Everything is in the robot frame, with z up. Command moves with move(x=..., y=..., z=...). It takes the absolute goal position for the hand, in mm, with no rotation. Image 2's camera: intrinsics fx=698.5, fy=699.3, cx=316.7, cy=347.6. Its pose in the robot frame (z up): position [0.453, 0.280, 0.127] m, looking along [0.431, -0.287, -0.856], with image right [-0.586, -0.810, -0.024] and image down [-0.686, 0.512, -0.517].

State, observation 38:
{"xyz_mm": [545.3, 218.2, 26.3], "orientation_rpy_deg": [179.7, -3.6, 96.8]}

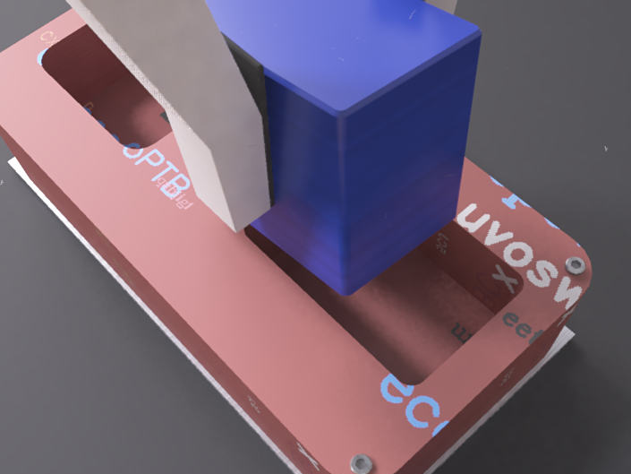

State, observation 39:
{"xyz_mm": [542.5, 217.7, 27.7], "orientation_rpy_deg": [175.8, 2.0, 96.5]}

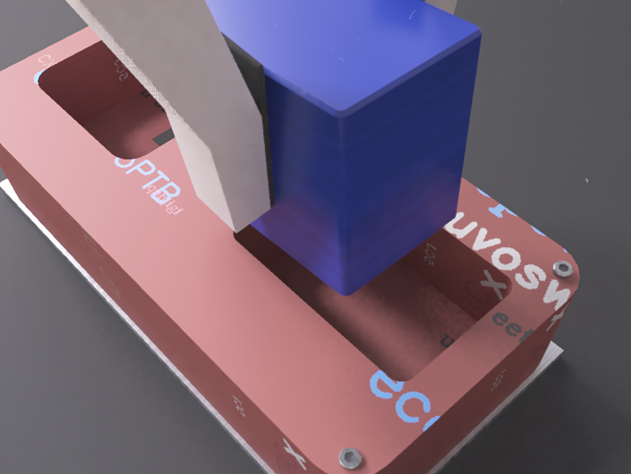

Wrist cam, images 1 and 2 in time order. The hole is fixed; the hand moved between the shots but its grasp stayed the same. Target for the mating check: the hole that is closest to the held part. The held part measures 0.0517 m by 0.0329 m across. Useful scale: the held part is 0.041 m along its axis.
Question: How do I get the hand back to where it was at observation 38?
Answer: move(x=545.3, y=218.2, z=26.3)
